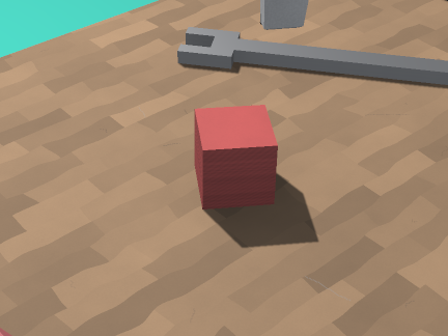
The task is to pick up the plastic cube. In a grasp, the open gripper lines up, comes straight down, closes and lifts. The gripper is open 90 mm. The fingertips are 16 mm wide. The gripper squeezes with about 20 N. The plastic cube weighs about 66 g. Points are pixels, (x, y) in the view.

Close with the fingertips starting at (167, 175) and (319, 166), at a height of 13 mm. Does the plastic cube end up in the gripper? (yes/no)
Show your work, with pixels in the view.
Way in: clear.
The fingers overlap it by 29 mm from their tips.
Width at the pads: 42 mm
Once gripped, the pads press on it head-on.
Weight: about 66 g
Center of mass: (234, 156), 4 mm horizontally from the middle of where it's gripped
The pads can hold that.
Answer: yes
